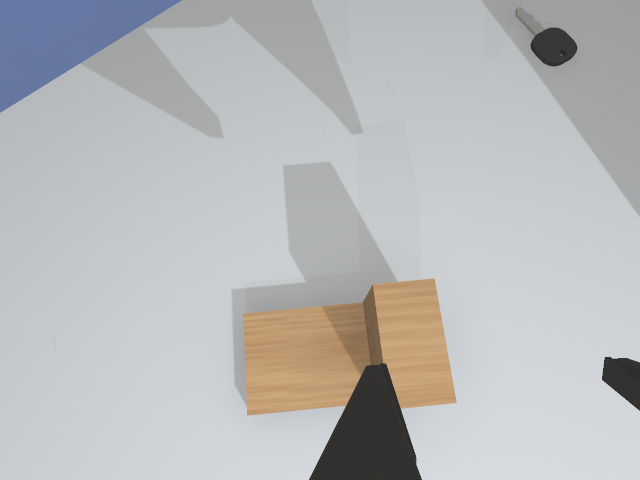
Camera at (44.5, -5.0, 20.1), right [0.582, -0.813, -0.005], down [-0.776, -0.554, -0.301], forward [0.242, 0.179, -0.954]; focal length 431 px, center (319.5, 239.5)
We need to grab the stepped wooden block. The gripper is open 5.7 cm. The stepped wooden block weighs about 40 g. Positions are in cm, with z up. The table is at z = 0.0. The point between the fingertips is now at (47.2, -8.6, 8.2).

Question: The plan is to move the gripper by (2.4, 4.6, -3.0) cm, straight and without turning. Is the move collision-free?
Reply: Yes.

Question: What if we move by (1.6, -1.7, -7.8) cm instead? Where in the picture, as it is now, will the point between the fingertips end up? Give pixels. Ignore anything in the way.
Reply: (478, 365)

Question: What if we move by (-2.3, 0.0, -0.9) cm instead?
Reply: (441, 442)

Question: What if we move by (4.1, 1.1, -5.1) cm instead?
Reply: (471, 270)

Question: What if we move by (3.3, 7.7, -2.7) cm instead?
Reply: (326, 170)
